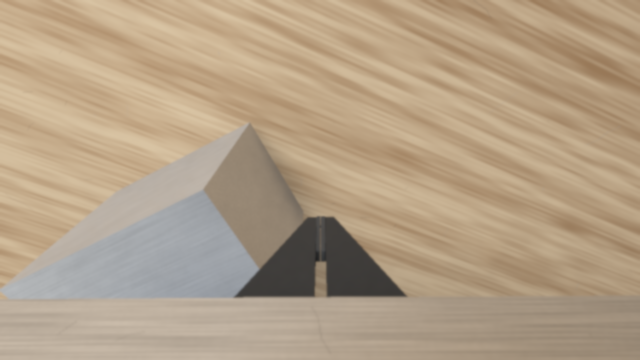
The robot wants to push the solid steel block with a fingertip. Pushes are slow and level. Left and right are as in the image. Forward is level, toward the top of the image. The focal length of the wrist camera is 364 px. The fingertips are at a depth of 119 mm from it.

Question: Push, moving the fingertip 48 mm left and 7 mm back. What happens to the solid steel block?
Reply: It slides, and turns counterclockwise by about 20° (seen from above).

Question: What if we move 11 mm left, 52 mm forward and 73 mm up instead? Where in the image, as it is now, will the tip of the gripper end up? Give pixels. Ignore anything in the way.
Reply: (194, 130)

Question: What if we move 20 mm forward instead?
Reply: (321, 163)
